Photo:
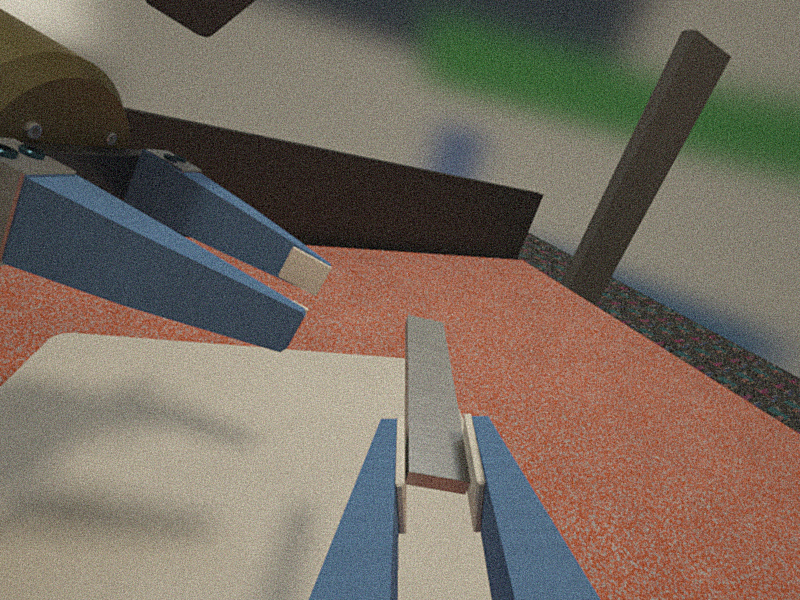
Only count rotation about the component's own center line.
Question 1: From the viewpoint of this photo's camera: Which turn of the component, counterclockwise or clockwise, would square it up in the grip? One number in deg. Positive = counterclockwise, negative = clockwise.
16
